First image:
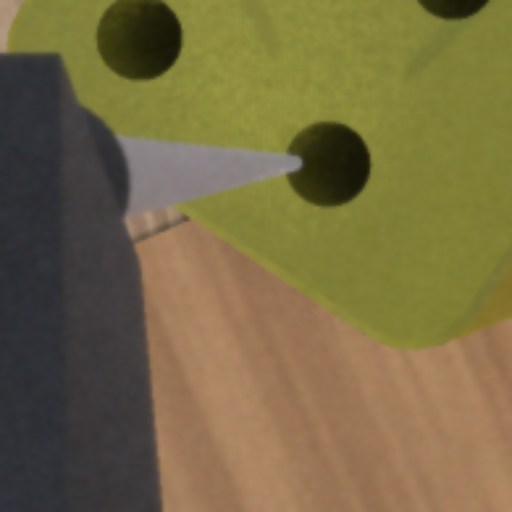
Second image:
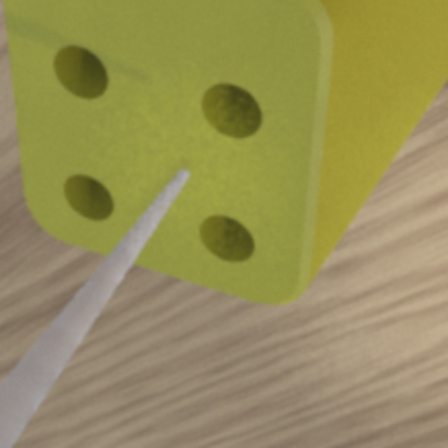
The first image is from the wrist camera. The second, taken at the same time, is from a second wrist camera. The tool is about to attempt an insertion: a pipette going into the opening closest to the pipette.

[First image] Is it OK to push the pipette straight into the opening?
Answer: Yes. It's lined up and straight, so guide it straight in.

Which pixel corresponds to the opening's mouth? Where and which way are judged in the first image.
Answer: [327, 164]

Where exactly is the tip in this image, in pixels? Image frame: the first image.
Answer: [294, 163]

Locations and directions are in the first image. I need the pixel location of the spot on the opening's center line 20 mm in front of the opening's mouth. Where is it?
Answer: [248, 161]

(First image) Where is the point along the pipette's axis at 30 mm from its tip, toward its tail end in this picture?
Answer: [156, 174]

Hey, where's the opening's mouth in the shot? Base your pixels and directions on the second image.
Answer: [231, 111]

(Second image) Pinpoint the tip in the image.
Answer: [184, 173]

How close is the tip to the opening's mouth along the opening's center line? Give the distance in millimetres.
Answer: 9.3 mm

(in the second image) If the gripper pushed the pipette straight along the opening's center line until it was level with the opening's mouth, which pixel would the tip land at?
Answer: [231, 110]

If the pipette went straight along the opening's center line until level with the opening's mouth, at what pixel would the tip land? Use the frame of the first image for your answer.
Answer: [328, 164]
